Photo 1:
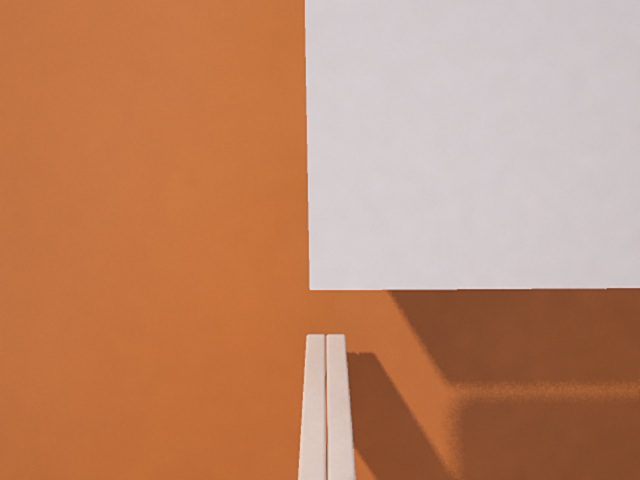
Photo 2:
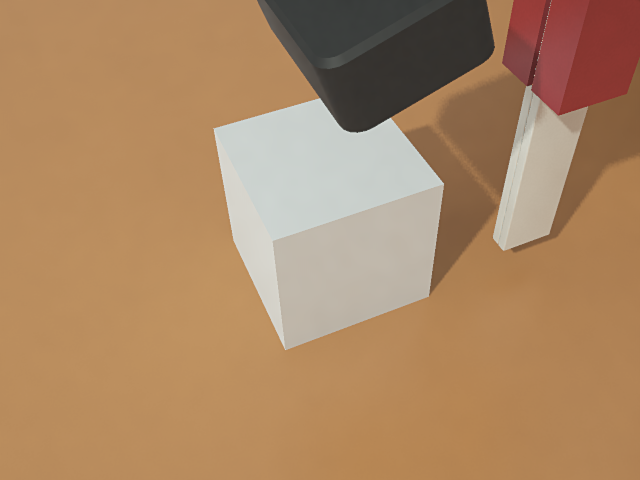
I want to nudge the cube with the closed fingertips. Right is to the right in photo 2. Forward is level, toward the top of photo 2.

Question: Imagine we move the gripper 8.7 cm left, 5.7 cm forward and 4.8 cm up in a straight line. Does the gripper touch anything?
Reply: Yes.
